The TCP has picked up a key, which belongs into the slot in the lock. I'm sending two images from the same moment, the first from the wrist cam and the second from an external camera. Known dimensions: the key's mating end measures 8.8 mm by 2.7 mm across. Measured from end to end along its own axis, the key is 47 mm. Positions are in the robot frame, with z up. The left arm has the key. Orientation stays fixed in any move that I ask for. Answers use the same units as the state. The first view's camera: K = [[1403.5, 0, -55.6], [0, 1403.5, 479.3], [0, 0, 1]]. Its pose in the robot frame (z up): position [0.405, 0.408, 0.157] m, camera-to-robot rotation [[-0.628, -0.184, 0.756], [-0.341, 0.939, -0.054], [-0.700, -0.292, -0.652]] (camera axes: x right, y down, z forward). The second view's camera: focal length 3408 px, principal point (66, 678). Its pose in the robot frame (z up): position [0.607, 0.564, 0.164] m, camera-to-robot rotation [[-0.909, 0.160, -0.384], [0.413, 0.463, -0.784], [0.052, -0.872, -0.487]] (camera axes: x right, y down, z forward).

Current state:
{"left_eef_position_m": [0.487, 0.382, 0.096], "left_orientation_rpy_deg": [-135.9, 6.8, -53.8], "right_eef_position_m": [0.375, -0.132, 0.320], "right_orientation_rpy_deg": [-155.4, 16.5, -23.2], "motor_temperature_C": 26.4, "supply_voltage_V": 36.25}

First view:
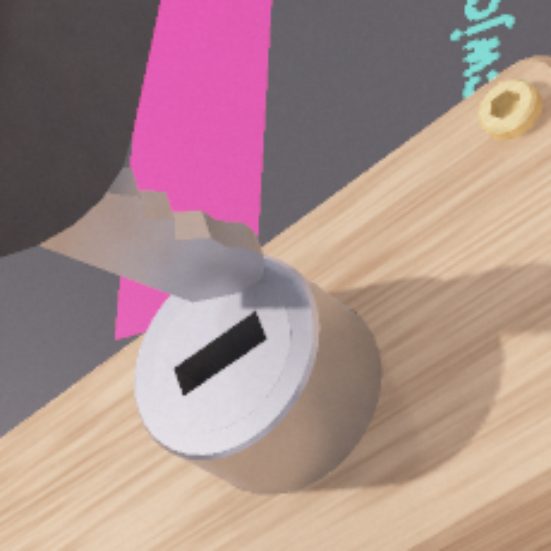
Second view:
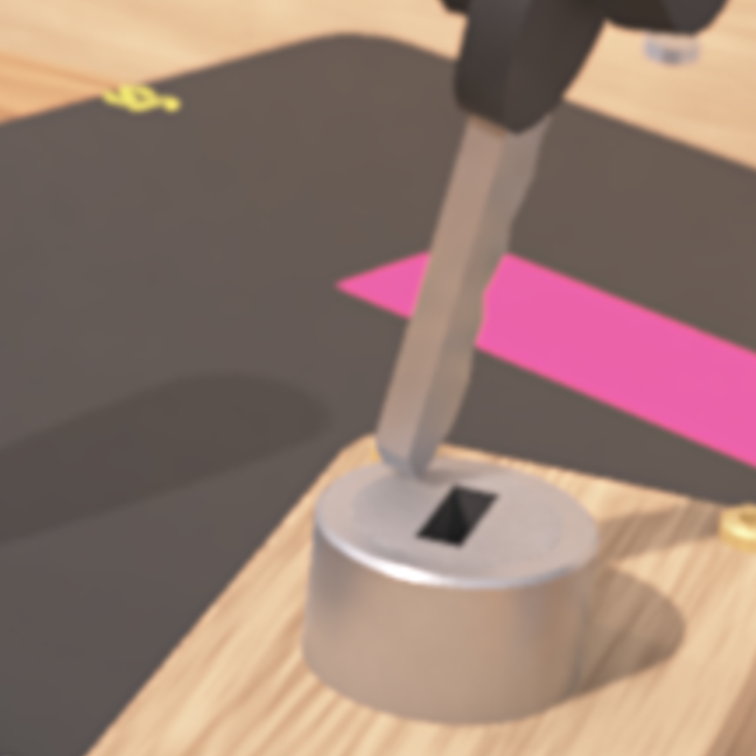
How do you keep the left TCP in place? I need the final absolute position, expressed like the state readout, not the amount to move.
[0.487, 0.382, 0.096]

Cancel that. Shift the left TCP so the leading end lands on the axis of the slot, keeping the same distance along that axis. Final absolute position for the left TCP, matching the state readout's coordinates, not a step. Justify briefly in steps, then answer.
Now at [0.487, 0.382, 0.096]
Move by [0.000, 0.008, 0.000]
x: 0.487 + 0.000 = 0.487
y: 0.382 + 0.008 = 0.390
z: 0.096 + 0.000 = 0.096
Final answer: [0.487, 0.390, 0.096]

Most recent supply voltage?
36.25 V
